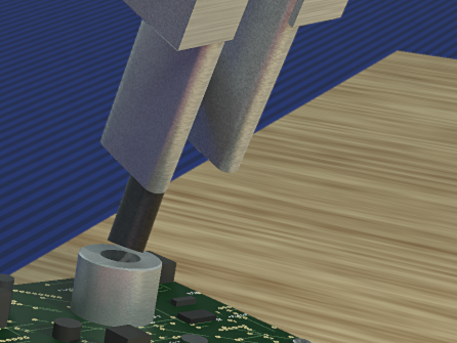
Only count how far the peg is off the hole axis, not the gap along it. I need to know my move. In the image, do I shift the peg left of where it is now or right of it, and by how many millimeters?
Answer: Left of it, 0.8 mm

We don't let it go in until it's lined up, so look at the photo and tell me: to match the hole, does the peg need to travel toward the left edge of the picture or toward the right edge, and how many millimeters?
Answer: Toward the left edge, 0.8 mm

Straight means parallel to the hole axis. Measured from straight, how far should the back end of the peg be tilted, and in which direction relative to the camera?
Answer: 12.7°, toward the camera

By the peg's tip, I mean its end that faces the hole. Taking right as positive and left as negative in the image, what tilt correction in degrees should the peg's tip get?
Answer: 10.7°

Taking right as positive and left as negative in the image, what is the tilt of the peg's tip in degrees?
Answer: -10.7°

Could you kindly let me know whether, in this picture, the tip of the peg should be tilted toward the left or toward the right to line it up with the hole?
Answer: The tip should be tilted toward the right.
